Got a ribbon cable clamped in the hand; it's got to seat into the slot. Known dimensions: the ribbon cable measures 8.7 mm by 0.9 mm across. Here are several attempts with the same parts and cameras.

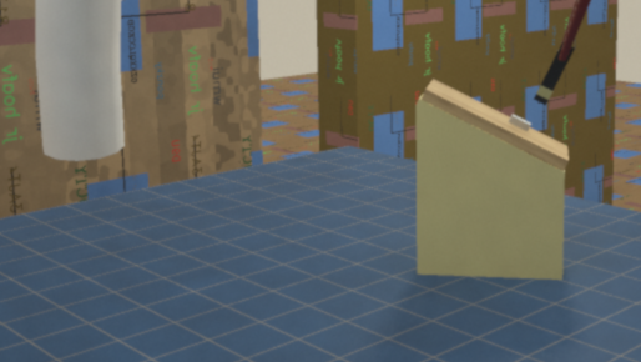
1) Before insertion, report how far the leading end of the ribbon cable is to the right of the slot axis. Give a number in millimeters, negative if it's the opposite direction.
+5
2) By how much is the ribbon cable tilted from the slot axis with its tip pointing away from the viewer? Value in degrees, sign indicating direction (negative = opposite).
+3
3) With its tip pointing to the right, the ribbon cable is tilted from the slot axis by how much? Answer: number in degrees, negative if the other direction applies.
0
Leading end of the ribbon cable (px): (539, 102)
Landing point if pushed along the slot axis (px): (528, 122)

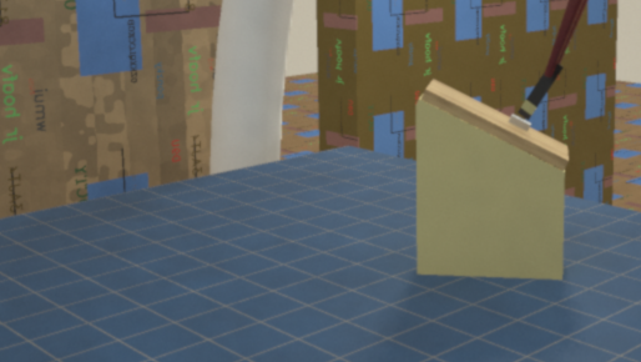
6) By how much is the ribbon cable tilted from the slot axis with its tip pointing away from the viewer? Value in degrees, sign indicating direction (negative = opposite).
+2
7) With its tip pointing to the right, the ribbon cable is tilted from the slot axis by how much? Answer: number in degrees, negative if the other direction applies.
-6
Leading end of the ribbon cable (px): (522, 116)
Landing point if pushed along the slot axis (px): (521, 119)

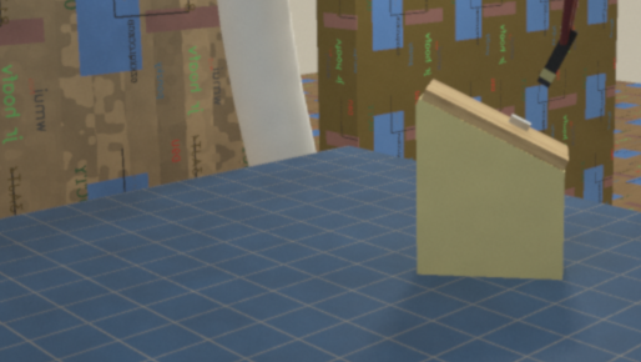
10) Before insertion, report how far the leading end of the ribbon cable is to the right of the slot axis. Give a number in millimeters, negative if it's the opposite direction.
+2
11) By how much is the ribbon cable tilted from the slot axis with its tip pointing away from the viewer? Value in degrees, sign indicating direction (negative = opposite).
+11
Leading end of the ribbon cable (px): (542, 84)
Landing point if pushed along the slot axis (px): (524, 120)

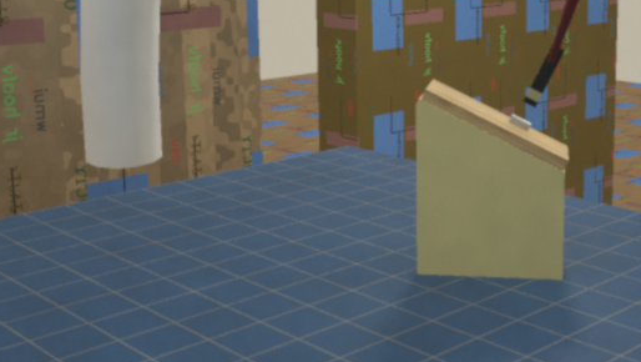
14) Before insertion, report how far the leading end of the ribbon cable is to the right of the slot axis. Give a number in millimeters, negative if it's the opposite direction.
0
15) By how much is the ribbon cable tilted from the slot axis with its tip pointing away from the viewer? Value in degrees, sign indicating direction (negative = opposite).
0
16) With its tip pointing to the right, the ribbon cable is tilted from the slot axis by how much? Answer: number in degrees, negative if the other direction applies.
0
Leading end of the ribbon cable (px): (529, 104)
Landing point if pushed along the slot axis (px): (521, 119)

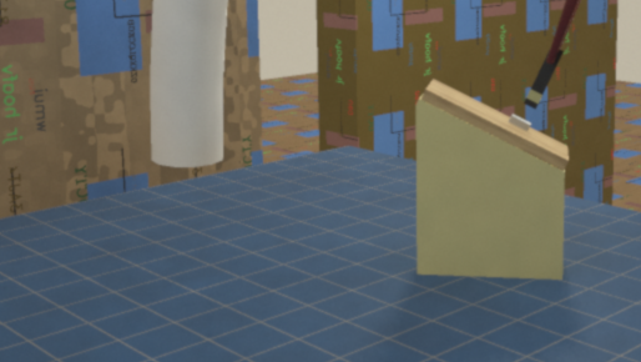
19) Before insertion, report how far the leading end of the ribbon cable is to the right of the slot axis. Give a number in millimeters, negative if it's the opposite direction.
+1
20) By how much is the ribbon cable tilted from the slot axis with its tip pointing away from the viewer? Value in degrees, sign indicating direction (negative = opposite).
-2
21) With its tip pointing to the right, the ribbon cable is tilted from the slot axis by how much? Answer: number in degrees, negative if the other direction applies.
+2
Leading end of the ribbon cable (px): (529, 106)
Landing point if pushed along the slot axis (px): (522, 120)

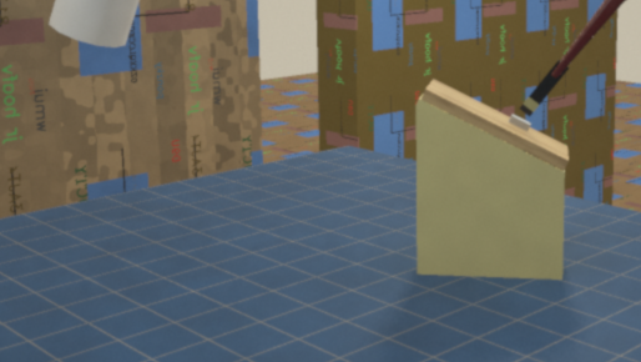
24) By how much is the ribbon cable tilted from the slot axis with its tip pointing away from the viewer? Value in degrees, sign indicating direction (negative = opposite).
+3
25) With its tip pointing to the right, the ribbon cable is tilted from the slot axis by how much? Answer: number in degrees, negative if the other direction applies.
-11
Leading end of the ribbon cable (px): (524, 112)
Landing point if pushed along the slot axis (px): (522, 116)

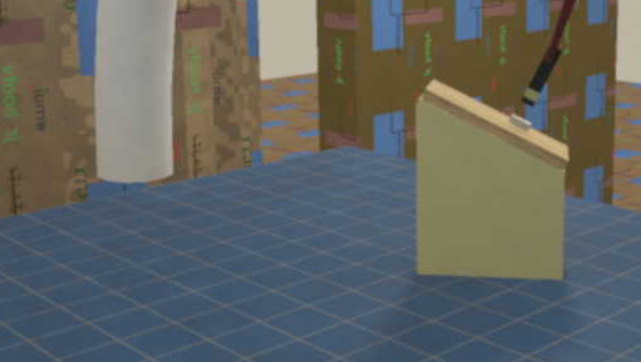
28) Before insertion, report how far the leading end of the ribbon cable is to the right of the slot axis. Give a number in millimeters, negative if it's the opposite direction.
-1
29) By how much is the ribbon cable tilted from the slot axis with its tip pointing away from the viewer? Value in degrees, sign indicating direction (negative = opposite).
+3
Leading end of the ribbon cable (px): (526, 104)
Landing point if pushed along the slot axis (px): (519, 118)

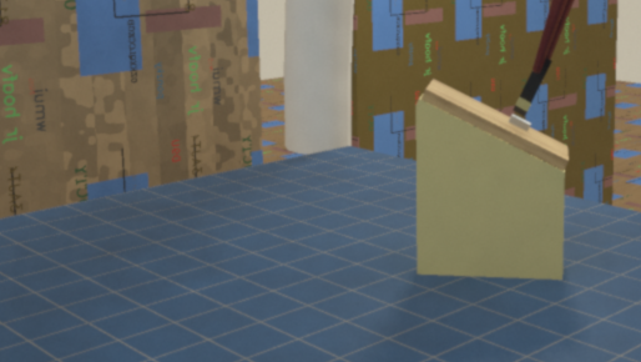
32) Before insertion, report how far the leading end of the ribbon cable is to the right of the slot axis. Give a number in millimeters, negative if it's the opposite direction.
-3
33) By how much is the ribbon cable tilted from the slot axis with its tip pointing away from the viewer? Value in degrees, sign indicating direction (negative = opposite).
+10
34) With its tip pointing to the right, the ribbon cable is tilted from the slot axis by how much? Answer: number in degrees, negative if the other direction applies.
+1
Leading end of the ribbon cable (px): (518, 113)
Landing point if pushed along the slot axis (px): (516, 117)
